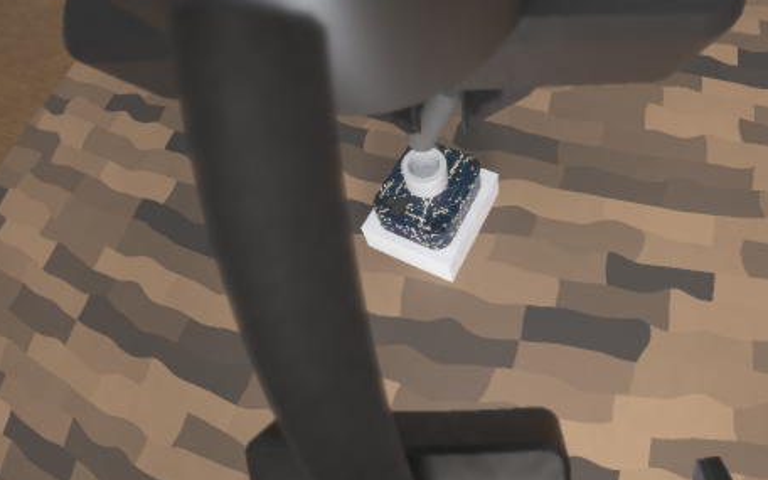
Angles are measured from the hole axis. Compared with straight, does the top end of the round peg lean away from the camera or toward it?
toward
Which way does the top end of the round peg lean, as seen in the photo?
Right
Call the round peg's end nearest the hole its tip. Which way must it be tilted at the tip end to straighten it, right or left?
right
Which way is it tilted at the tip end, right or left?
left
